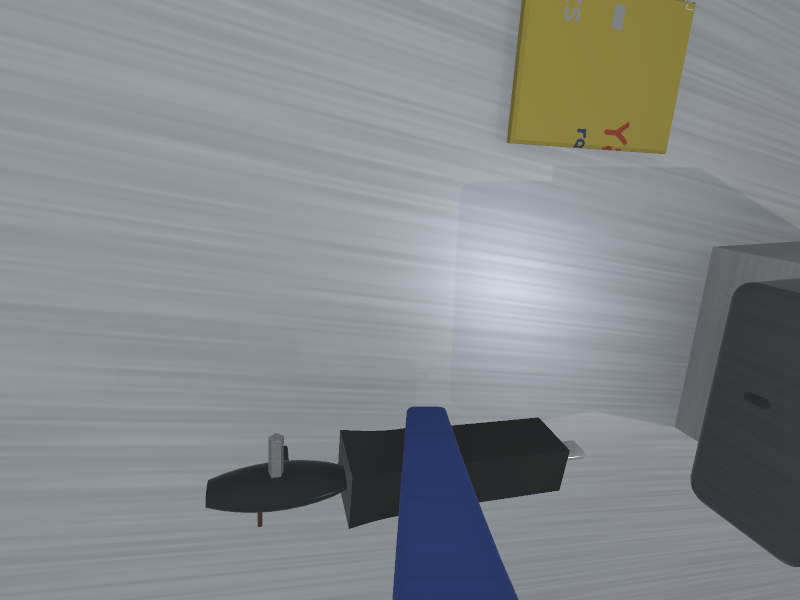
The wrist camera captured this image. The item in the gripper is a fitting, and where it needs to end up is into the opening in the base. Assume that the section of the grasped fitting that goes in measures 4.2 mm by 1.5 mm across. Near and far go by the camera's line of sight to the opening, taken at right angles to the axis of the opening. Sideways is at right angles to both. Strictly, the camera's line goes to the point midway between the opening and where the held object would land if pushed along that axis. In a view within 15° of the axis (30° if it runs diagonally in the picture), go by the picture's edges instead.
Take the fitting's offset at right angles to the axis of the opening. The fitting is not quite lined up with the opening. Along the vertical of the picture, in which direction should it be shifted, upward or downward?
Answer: Upward

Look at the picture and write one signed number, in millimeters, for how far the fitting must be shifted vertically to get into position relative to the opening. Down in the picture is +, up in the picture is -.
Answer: -1.9 mm

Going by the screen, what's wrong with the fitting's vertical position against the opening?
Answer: It's low

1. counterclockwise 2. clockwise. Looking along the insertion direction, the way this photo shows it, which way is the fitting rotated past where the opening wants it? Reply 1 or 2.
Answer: 2

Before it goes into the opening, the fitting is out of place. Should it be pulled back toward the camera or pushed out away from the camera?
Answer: Pulled back

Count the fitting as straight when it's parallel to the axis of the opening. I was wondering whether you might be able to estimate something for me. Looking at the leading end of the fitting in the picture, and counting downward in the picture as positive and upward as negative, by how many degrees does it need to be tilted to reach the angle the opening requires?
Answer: -4°

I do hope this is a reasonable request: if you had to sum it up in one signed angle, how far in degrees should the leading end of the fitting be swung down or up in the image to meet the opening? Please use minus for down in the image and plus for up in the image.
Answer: +4°

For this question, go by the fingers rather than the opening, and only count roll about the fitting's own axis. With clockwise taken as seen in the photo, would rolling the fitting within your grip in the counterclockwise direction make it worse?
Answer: No
